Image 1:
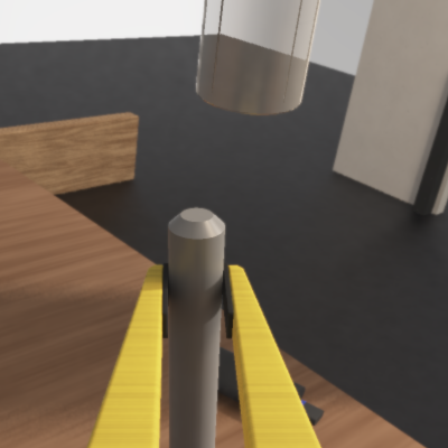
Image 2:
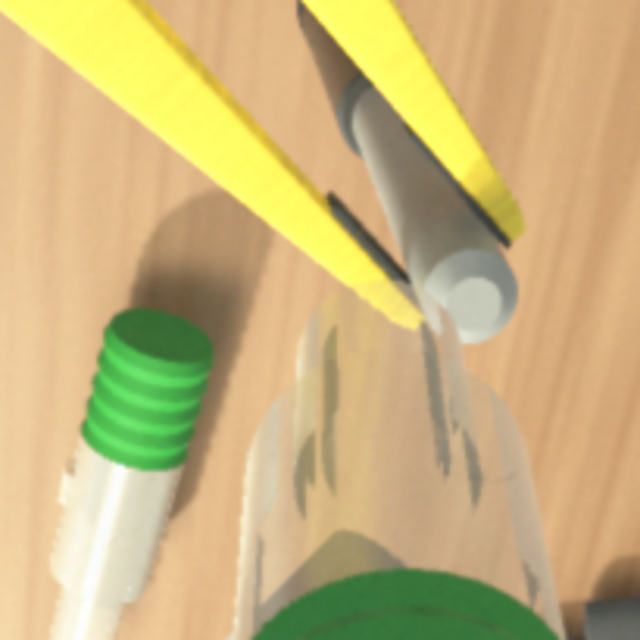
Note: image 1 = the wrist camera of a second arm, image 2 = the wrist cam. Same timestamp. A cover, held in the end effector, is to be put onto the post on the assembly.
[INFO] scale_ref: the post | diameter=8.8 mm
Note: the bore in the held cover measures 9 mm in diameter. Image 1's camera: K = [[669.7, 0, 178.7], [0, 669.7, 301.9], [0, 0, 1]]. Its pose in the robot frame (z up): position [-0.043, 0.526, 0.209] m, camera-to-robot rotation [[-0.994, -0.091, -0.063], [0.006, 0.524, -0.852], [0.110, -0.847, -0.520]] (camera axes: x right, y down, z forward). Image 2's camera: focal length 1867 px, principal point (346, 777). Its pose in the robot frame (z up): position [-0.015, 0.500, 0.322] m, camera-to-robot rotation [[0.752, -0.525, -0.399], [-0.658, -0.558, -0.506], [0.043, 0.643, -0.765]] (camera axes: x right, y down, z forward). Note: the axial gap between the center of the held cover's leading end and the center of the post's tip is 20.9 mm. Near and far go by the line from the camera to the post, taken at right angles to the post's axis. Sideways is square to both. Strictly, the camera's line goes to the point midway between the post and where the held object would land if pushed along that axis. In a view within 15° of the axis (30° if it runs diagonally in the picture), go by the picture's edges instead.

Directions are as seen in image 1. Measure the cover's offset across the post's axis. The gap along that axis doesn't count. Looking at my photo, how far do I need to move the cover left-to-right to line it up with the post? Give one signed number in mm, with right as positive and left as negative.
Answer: -6.3 mm

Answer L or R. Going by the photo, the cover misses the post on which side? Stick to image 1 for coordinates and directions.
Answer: R

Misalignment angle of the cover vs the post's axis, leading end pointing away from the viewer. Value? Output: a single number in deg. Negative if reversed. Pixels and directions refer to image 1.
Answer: 4

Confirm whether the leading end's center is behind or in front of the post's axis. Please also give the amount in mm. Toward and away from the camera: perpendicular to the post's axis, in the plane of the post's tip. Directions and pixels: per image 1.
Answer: in front, 10.1 mm

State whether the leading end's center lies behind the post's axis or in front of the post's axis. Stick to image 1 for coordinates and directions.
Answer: in front

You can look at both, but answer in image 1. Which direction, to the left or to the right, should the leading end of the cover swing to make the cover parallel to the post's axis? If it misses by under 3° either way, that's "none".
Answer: right

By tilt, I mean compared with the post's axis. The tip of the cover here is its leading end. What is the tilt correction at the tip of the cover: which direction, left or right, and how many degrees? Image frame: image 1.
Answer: Right, 5°

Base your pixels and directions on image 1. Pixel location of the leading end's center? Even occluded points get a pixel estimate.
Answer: (248, 96)

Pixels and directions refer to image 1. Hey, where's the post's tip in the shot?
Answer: (196, 214)

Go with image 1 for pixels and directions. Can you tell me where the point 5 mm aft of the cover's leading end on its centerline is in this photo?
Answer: (253, 54)

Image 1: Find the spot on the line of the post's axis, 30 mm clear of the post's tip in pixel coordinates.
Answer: (201, 2)

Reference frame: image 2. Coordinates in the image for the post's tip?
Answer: (473, 304)

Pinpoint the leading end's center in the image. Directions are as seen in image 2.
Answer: (380, 358)

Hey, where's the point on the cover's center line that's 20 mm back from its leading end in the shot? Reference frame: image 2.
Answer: (387, 471)

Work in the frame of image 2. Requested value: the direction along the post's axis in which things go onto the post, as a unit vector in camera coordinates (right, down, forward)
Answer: [-0.11, -0.58, 0.81]

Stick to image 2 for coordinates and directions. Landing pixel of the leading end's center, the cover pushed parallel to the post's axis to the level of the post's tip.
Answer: (350, 264)

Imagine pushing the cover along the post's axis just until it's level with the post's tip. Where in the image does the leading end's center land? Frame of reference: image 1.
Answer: (238, 247)

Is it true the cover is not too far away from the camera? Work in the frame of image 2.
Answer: Yes

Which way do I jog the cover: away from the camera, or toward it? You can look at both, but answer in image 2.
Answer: away
